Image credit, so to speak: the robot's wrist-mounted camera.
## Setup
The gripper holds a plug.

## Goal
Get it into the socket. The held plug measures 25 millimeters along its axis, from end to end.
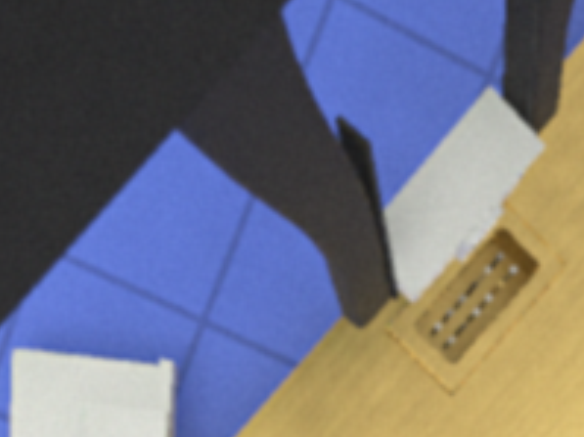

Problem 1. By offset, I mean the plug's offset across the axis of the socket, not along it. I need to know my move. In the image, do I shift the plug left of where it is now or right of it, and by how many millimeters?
Right of it, 8.8 mm
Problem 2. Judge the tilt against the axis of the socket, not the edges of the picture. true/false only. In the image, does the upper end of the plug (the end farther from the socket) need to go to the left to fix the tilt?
false
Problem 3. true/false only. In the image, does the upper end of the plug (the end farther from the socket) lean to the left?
true
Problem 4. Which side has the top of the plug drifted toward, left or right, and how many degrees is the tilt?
Left, 5°
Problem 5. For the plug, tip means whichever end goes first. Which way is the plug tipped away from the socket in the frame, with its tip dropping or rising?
rising
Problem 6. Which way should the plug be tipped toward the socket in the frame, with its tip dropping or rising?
dropping
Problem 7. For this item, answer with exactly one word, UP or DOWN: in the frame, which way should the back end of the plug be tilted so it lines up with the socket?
UP
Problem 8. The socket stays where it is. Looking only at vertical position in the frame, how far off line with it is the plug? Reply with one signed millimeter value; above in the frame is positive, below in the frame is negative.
+5.0 mm
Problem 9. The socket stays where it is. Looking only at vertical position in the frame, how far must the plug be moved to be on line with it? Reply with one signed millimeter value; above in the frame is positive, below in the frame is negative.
-5.0 mm
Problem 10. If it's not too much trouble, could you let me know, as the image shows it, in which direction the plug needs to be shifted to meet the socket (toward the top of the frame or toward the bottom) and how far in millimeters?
Toward the bottom of the frame, 5.0 mm
